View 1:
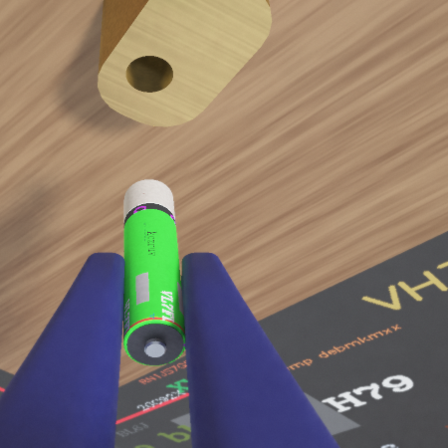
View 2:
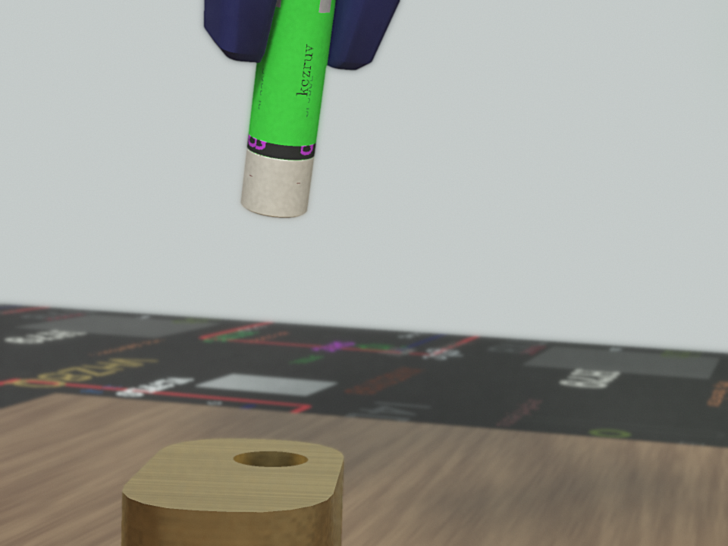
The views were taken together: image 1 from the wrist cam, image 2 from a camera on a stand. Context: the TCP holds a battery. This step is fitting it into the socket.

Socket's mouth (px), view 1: (149, 74)
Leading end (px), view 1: (148, 199)
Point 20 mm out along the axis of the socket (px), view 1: (149, 132)
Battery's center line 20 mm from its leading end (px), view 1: (151, 256)
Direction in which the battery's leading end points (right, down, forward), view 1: [-0.03, -0.56, 0.83]
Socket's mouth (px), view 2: (270, 458)
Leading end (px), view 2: (273, 208)
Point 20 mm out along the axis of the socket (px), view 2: (274, 330)
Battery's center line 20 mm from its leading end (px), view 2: (289, 81)
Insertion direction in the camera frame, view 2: [-0.03, 1.00, 0.07]
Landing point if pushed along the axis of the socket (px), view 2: (267, 457)
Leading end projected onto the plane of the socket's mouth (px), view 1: (149, 79)
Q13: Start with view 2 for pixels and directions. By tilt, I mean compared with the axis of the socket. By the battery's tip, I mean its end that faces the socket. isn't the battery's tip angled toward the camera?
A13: no
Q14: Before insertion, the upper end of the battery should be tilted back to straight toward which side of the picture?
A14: Left
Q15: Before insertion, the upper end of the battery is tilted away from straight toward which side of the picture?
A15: Right
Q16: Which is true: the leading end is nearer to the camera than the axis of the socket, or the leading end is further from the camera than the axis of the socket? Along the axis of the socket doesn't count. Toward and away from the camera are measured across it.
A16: Further
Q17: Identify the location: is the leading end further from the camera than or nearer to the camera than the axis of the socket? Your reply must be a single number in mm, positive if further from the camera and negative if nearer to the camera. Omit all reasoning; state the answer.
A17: 1
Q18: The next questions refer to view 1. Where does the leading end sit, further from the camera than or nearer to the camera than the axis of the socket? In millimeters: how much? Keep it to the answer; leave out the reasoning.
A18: Further, 1 mm
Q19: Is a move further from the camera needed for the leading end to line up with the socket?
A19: No
